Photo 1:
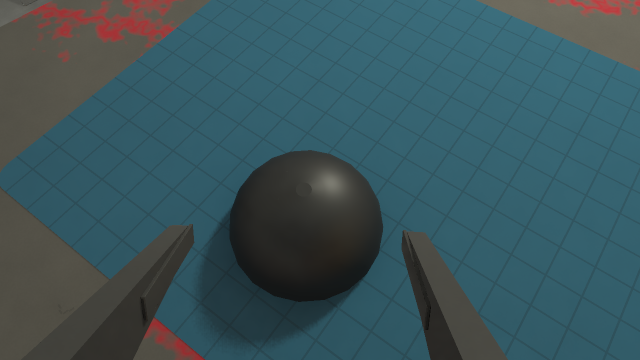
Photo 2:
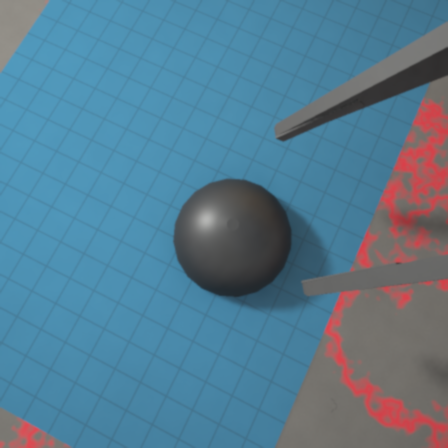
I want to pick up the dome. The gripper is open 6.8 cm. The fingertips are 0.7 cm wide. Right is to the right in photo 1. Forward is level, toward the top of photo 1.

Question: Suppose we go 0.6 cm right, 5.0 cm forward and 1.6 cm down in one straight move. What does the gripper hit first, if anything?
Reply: Nothing
